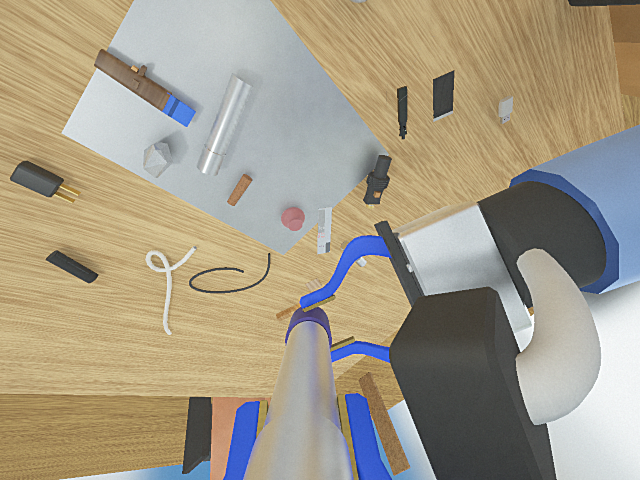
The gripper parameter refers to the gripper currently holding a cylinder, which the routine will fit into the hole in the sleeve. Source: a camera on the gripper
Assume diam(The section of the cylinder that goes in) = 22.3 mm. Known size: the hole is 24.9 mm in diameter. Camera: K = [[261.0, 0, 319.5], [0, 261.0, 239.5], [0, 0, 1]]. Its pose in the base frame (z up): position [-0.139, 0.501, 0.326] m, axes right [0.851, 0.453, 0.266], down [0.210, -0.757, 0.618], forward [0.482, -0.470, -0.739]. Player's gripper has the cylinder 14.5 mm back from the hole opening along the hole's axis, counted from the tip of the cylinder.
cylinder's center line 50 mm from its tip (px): (304,393)

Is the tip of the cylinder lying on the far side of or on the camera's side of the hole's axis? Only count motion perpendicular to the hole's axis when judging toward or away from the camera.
camera's side
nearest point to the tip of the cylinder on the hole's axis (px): (308,350)
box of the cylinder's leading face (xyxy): [288, 321, 328, 361]

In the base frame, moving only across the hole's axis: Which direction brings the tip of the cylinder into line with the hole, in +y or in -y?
-y
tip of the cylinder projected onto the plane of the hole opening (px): (308,332)
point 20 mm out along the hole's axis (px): (307,354)

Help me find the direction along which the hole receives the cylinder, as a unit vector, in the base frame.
[0.47, -0.49, -0.74]

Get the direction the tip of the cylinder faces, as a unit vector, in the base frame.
[0.47, -0.49, -0.74]
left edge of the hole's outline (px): (288,339)
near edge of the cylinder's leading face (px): (309,321)
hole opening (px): (308,340)
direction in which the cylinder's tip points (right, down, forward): [-0.02, 0.01, 1.00]

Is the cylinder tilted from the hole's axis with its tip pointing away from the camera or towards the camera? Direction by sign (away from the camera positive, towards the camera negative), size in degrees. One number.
0
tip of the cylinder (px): (308,341)
